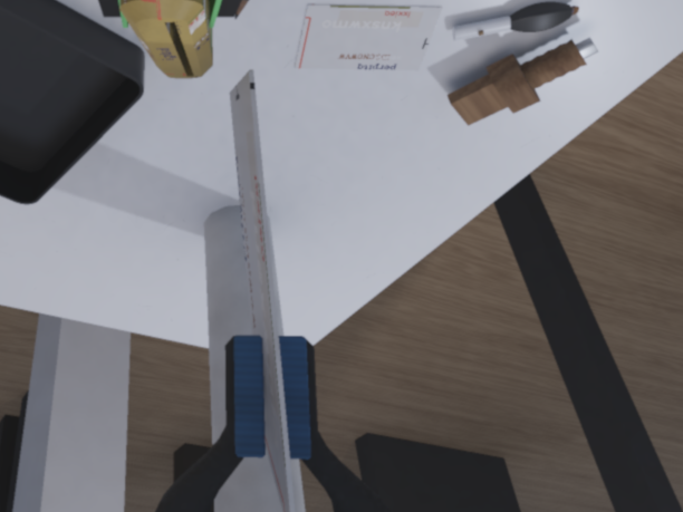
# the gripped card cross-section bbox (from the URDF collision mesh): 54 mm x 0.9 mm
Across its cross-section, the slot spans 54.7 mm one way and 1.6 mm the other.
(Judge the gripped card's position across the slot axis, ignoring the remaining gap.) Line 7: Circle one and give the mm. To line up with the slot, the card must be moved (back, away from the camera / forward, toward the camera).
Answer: Forward, toward the camera, 22.0 mm

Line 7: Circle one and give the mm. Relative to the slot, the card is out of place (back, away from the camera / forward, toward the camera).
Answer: Back, away from the camera, 22.0 mm

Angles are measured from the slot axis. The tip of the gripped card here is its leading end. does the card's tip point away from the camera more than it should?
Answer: no

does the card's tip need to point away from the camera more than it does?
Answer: yes

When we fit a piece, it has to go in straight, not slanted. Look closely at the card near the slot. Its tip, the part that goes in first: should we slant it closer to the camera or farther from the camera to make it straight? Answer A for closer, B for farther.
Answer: B

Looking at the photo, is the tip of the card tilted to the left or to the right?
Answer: To the left.

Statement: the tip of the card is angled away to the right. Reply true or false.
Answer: false

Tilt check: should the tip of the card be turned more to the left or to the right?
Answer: right

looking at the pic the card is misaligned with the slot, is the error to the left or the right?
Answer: to the right

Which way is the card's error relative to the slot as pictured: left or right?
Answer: Right
